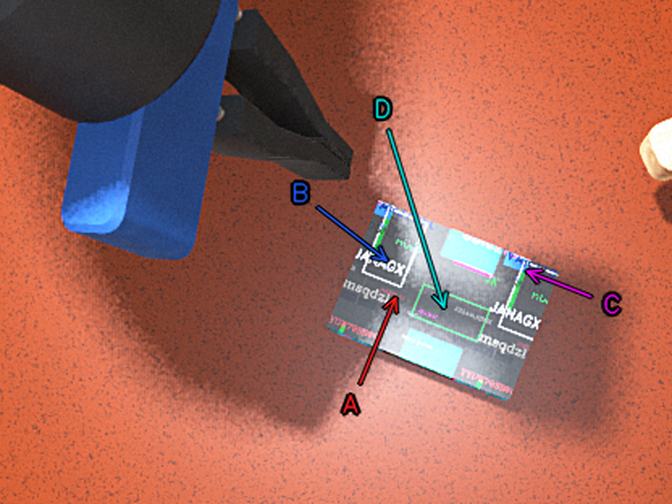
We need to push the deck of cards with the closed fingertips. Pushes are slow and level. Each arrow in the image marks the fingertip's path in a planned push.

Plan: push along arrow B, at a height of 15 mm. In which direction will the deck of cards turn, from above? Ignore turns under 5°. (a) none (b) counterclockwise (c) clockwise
a
